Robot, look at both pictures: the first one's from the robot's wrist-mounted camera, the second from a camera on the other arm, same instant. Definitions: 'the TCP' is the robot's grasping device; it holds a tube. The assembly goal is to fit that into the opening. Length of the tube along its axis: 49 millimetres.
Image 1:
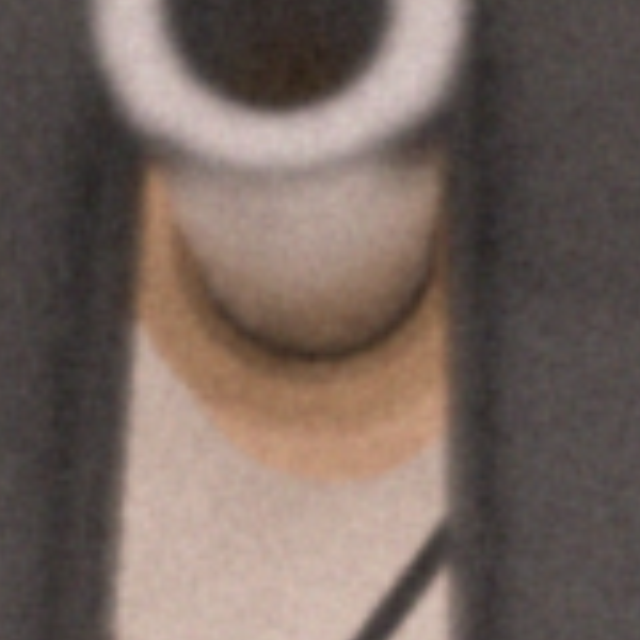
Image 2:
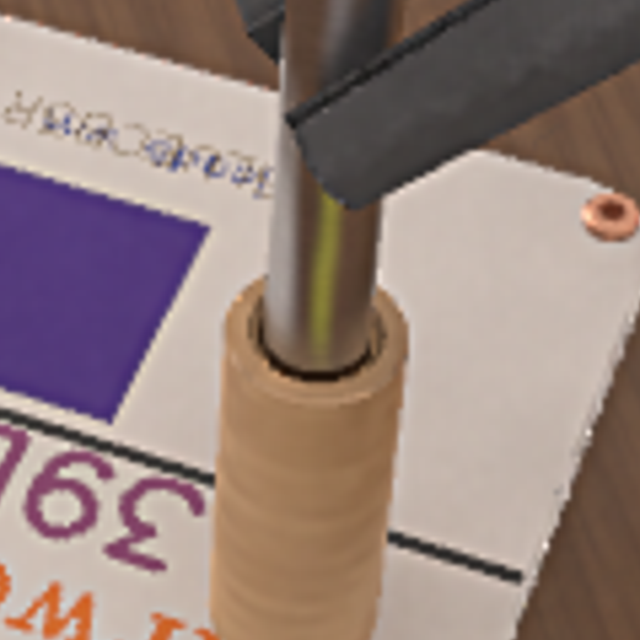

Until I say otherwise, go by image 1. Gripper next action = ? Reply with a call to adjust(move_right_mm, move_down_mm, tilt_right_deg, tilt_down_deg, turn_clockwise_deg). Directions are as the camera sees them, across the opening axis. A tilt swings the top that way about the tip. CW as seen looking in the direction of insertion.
adjust(0.1, 0.0, 0, 0, 0)
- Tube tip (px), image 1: (314, 235)
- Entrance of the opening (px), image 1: (316, 237)
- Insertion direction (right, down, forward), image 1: [0.04, 0.22, 0.98]
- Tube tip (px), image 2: (316, 330)
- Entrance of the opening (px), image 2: (316, 331)
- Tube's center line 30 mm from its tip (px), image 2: (338, 76)
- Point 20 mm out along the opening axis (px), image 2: (330, 166)
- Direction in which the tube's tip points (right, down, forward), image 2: [0.02, 0.69, 0.72]
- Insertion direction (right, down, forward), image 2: [0.02, 0.69, 0.72]
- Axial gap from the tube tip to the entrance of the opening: 0.2 mm
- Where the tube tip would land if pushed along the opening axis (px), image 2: (316, 331)
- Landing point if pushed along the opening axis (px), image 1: (314, 236)
